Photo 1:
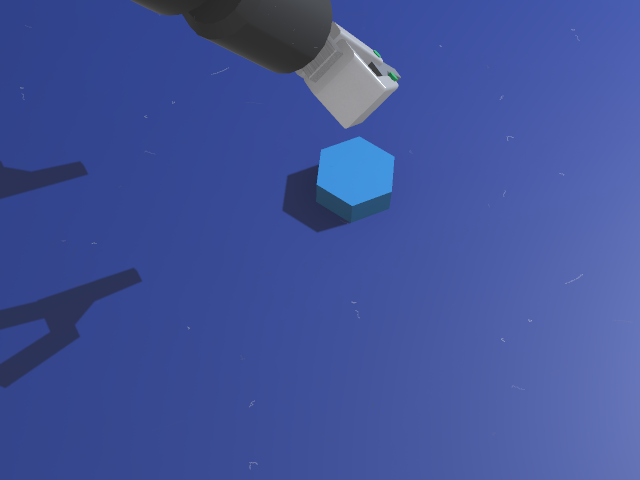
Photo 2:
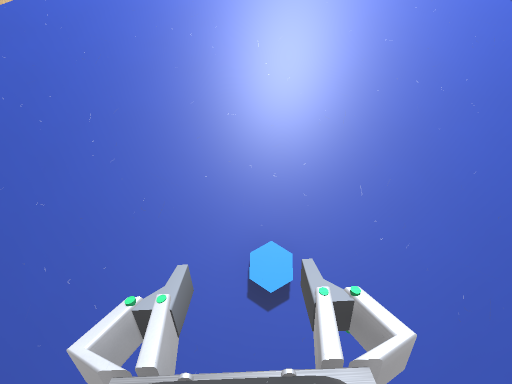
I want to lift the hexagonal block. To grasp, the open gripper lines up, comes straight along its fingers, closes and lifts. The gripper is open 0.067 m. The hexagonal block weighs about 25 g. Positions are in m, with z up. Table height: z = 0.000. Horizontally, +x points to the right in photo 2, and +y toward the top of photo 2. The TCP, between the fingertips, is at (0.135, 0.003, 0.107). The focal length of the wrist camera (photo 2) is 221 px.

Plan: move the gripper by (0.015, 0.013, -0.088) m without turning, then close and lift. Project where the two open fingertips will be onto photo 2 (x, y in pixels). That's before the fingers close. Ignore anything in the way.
(233, 255) and (300, 252)

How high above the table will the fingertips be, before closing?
0.019 m

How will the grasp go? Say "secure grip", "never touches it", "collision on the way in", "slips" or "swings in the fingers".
secure grip
